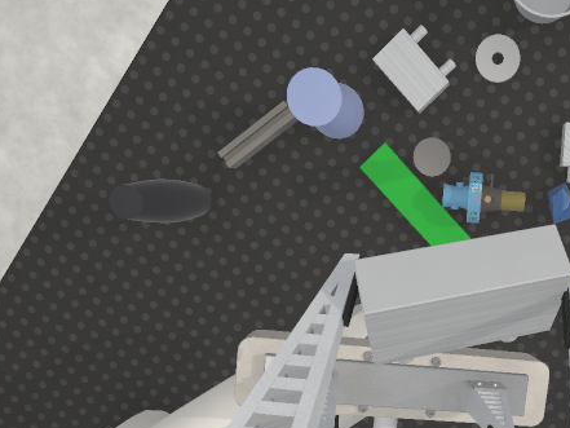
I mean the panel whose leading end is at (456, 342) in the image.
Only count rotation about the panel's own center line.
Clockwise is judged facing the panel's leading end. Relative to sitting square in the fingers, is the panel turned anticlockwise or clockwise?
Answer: Clockwise

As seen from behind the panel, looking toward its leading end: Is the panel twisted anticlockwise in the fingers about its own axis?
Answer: Yes

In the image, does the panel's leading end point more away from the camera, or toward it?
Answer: Away

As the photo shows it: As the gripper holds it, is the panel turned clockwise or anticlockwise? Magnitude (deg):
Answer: 19° anticlockwise
